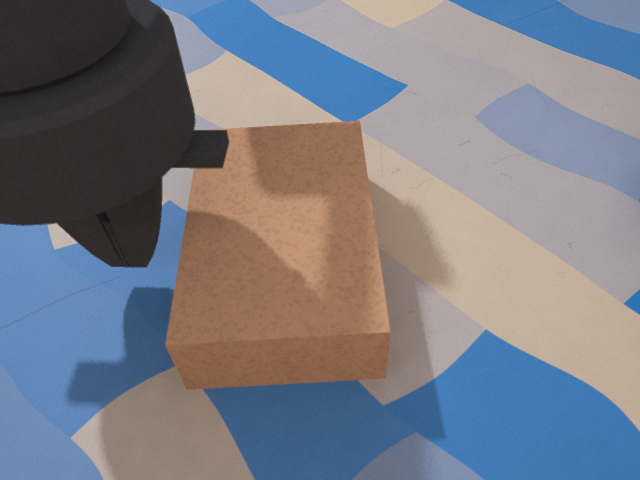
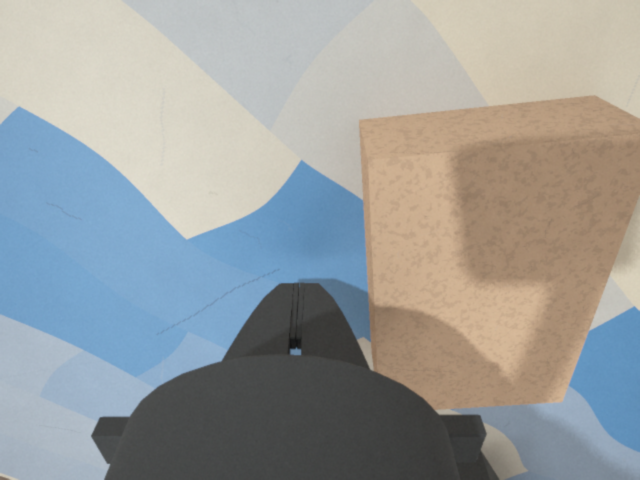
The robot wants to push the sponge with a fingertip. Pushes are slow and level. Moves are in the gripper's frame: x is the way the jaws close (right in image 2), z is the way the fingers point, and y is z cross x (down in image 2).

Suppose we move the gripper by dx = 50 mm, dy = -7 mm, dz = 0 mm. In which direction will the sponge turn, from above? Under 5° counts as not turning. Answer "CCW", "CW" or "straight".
straight
